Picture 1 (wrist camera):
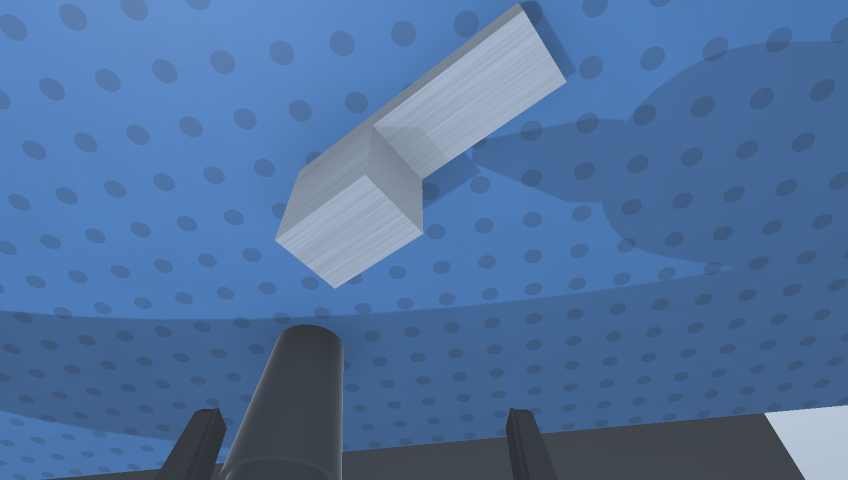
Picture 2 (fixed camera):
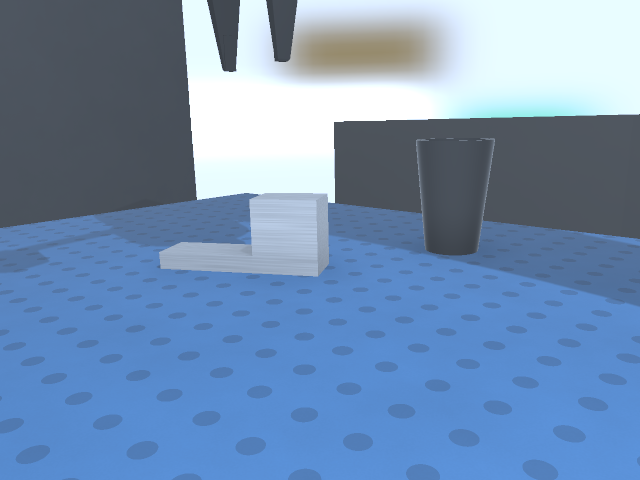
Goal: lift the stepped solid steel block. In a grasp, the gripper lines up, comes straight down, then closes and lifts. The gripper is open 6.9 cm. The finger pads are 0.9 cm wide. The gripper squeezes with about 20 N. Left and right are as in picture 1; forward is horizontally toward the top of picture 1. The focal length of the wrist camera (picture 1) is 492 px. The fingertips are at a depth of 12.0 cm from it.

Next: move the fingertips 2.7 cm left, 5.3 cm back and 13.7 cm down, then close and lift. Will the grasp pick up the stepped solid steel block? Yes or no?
No
